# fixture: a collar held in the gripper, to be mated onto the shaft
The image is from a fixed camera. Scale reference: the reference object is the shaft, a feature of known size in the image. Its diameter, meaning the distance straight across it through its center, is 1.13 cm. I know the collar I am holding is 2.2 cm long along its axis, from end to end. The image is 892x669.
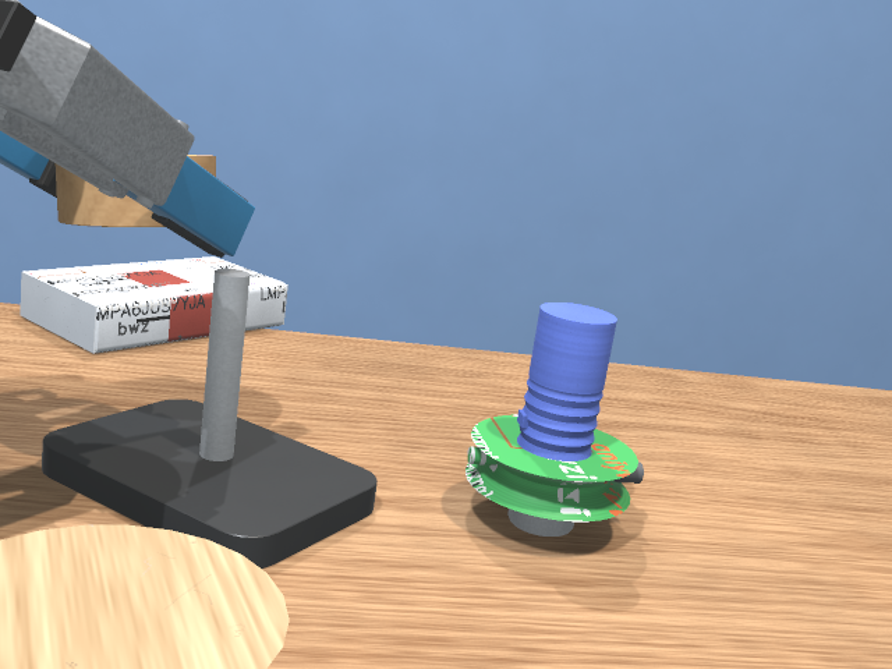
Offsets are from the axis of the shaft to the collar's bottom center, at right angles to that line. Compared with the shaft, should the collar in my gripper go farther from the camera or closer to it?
It should go closer to the camera.

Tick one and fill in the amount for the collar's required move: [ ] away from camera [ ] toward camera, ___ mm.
Toward camera, 17.3 mm

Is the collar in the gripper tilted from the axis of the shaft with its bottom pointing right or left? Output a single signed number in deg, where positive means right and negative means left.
5.5

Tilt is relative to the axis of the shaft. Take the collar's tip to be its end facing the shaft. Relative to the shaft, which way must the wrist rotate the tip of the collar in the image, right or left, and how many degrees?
Left, 5.5 degrees

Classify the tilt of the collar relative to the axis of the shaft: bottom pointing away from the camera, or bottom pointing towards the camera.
towards

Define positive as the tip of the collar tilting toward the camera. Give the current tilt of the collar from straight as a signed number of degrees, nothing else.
6.6

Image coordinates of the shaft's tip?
(232, 272)

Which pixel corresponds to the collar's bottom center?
(139, 221)

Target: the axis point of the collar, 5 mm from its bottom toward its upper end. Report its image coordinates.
(138, 206)

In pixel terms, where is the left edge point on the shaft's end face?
(214, 271)

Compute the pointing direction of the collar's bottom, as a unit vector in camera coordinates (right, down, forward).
[-0.02, 0.98, 0.18]

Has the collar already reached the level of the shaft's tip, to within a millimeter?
no

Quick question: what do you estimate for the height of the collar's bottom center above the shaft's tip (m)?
0.0105 m

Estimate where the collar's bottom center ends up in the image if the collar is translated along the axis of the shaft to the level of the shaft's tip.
(137, 252)
